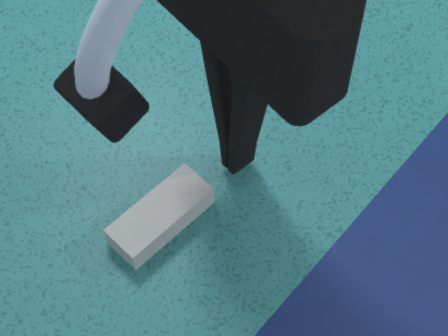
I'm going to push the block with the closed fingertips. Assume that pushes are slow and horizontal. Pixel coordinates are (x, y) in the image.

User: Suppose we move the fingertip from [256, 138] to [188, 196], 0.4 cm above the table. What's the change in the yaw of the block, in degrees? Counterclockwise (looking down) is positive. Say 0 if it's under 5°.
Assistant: 0
